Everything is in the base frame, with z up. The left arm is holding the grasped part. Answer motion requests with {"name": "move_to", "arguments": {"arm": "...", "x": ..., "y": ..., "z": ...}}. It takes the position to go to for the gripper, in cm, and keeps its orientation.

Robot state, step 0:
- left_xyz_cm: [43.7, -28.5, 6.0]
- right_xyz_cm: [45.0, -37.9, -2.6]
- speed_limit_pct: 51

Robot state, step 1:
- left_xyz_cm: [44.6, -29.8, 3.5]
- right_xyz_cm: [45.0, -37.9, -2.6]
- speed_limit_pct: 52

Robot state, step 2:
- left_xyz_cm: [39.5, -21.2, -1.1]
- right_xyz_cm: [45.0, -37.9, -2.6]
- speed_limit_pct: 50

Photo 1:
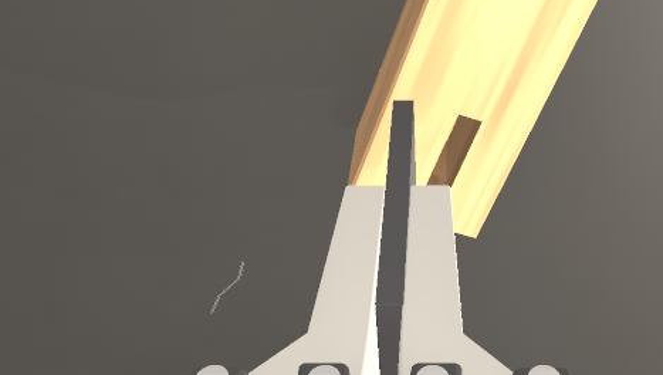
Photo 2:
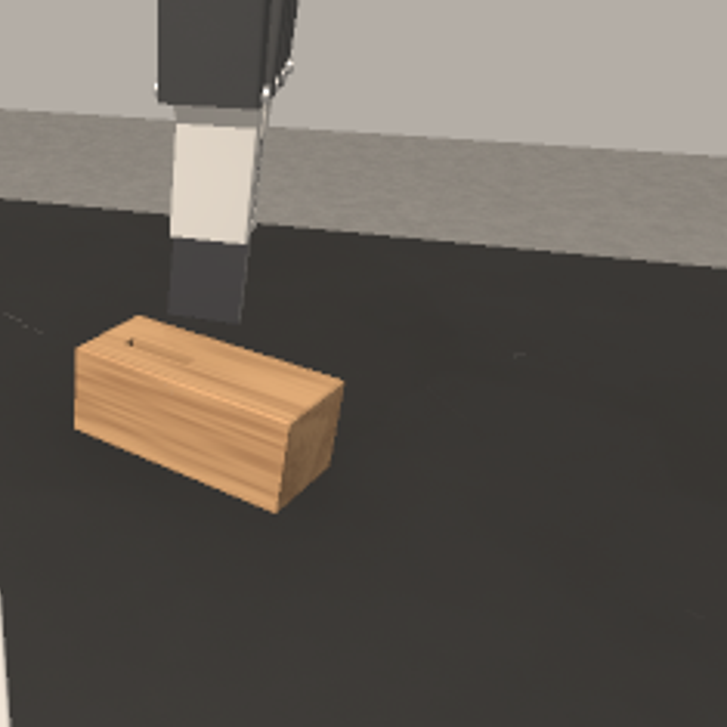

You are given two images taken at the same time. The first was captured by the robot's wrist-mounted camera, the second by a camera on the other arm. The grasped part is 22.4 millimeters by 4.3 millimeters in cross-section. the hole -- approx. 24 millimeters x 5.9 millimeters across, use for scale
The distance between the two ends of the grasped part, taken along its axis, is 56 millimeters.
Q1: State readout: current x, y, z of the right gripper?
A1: [45.0, -37.9, -2.6]
